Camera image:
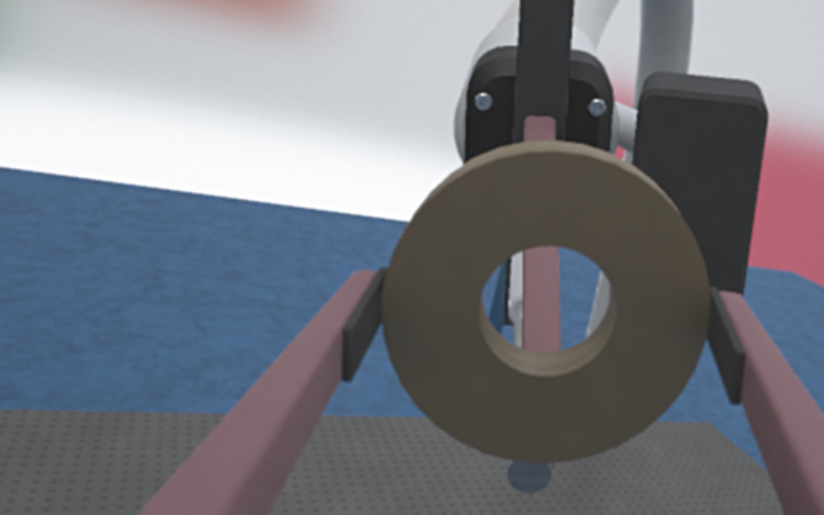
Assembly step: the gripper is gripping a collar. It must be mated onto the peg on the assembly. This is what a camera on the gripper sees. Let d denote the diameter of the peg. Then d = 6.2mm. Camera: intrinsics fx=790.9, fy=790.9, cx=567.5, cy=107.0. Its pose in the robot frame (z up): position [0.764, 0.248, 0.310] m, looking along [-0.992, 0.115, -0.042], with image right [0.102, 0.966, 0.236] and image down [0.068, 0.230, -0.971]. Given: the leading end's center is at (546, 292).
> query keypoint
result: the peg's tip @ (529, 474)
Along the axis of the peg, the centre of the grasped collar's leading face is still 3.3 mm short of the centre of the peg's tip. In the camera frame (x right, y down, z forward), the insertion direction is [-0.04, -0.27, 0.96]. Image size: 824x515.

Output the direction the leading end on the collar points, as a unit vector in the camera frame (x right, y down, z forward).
[-0.06, -0.15, 0.99]
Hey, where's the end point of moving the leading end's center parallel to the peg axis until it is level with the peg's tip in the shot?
(545, 279)
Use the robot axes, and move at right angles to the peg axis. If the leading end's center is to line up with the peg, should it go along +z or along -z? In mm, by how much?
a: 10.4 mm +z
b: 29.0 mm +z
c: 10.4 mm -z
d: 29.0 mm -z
d
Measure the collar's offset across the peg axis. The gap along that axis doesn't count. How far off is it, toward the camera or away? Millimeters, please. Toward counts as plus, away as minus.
+30.1 mm
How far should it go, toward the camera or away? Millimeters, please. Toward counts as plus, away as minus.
-30.1 mm
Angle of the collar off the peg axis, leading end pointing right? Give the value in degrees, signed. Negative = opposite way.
-1
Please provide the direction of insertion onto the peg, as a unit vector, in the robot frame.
[-0.98, 0.01, 0.22]
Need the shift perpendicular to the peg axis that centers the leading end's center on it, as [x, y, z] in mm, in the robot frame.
[-6.4, 5.1, -29.0]
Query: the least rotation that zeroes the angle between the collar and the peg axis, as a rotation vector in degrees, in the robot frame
[0, 7, 1]
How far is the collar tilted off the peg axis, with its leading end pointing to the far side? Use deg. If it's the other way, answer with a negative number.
7
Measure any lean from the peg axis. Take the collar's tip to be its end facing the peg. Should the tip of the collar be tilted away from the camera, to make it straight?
No
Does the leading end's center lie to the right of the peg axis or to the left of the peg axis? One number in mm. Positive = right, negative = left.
2.4
